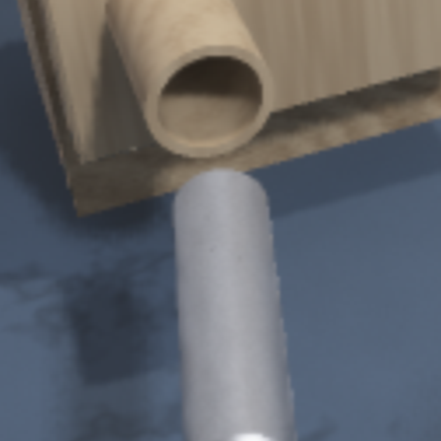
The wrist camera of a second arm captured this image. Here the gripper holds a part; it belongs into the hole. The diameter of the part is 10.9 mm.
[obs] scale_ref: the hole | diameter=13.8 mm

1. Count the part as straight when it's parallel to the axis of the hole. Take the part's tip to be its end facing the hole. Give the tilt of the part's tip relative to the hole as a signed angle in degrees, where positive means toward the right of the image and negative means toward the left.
+11°

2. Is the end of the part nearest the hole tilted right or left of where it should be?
right

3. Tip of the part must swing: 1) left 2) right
1

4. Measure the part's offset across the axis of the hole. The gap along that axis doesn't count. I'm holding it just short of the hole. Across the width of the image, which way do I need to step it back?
To the right.

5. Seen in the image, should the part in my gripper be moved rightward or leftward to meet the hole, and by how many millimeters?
Rightward, 4 mm
